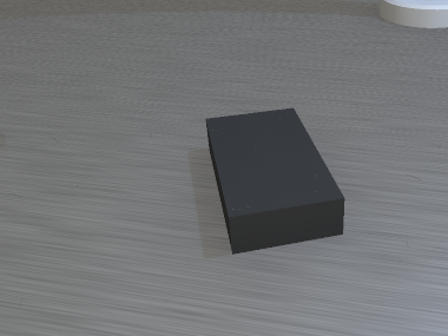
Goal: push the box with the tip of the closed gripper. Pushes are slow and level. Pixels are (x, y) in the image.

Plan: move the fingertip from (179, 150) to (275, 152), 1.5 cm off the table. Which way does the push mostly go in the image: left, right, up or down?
right

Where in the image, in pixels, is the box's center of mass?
(267, 170)

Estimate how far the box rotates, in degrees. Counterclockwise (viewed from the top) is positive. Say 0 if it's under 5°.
-23
